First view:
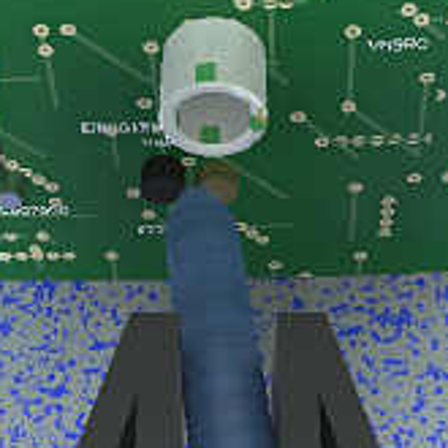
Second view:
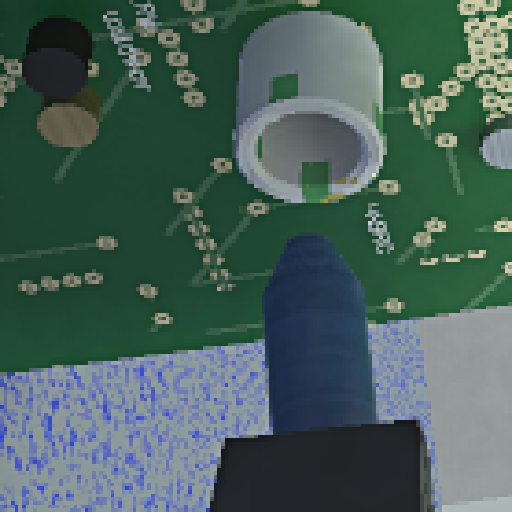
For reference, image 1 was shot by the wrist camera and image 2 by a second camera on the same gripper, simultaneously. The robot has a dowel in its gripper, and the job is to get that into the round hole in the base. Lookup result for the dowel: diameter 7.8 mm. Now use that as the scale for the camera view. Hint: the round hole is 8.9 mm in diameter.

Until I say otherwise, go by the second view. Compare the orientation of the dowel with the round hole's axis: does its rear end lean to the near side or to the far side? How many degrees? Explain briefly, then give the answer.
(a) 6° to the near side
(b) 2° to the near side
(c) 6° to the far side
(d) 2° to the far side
If it were straight, the dowel would be seen about 49° from end-on
It's seen about 55° from end-on
Its rear end leans 55 - 49 = 6° to the far side, so its tip points to the near side
So: c
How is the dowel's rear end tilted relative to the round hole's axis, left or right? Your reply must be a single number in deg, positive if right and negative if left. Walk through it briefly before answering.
Tip at [308, 246]
10 mm back along its center line: [318, 357]
If it were straight, that would be at [306, 350]
The difference has a component of 12.4 px right
At about 13.67 px/mm, that's 12.4 / 13.67 = 0.9 mm
Its rear end leans asin(0.9 / 10) = 5° that way, so its tip points left
So: 5
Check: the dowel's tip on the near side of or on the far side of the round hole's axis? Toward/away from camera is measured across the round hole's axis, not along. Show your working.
The second view: tip at [308, 246], round hole at [308, 155]
The first view: tip at [196, 196], round hole at [213, 122]
Let g be the gap along the axis, d the offset away from the second view's camera, and s the offset to the right in the second view
s ≈ 0.2 mm
In the second view it looks 7.0 mm out along the axis: 0.72 g + 0.7 d = 7.0
In the first view it looks -1.7 mm across the axis (right is positive): 0.98 d + 0.21 s = -1.7
Solving: g = 11.5 mm, d = -1.8 mm
So: Near side
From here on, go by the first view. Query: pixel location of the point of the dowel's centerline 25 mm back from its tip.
[223, 390]
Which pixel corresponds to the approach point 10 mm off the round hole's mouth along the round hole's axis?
[212, 188]
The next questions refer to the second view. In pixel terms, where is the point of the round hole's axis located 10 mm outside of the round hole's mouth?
[306, 246]
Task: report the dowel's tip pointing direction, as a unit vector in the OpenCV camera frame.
[-0.09, -0.77, 0.63]
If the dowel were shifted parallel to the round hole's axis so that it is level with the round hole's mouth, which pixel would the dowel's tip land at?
[311, 140]
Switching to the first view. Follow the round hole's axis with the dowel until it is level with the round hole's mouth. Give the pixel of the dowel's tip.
[198, 119]
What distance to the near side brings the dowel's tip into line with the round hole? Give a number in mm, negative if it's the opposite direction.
-0.5
